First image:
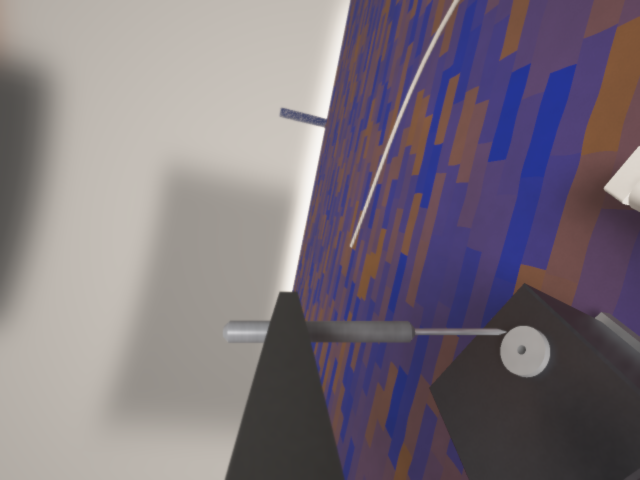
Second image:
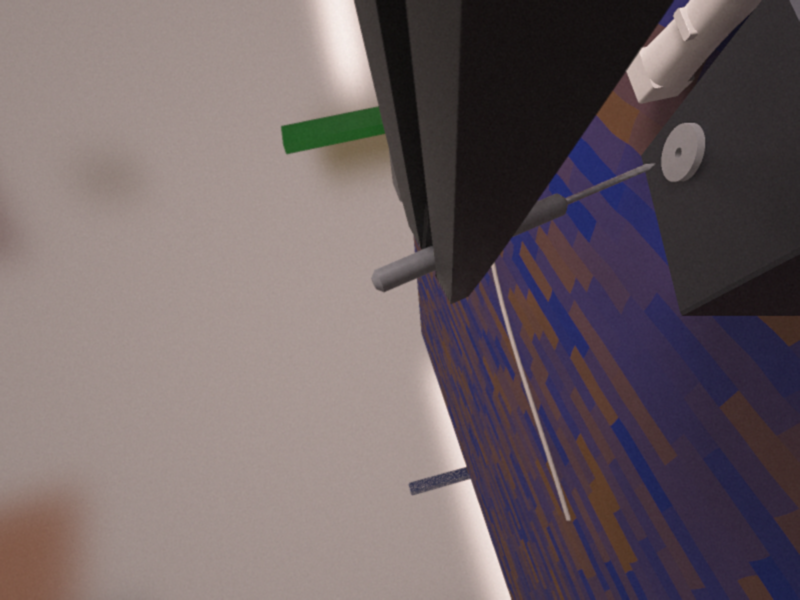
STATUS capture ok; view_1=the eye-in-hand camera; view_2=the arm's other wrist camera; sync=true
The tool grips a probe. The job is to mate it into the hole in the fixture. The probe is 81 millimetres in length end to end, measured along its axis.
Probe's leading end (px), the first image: (506,331)
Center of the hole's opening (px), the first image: (521,349)
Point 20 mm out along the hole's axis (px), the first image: (467,326)
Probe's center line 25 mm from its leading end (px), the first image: (423,331)
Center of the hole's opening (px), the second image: (678,153)
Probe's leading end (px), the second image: (655,163)
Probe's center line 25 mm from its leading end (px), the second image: (574,198)
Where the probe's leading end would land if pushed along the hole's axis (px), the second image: (665,163)
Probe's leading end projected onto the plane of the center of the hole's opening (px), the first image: (512,334)
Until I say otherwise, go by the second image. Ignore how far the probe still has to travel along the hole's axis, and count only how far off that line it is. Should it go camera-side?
Yes.
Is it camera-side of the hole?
No.
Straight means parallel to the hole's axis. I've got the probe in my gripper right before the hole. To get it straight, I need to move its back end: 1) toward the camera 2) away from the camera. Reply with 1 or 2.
2
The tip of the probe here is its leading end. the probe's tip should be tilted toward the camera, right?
yes
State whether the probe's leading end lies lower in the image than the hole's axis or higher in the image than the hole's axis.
Lower
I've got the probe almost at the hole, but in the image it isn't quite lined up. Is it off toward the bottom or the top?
bottom
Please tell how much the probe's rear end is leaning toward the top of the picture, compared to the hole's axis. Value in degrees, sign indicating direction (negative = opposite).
-19
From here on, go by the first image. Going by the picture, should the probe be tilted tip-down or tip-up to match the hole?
tip-down
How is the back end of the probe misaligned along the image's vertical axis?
Tilted down
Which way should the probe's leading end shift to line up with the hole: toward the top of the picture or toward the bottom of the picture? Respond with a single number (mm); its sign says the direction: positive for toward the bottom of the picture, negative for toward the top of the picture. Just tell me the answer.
3.0
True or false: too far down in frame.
False
